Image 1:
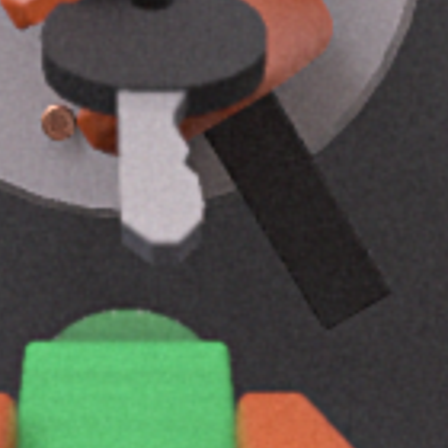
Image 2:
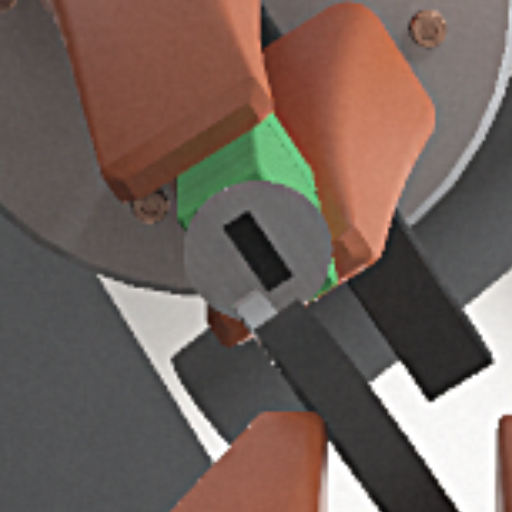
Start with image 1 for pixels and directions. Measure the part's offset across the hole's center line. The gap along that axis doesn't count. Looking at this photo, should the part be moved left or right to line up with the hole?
It should be moved left.
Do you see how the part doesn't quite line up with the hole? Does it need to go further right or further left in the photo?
It needs to go further left.
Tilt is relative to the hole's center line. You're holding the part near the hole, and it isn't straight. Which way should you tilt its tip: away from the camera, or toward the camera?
toward
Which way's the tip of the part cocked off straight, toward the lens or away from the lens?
Away
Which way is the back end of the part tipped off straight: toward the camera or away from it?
The back end is tipped toward the camera.
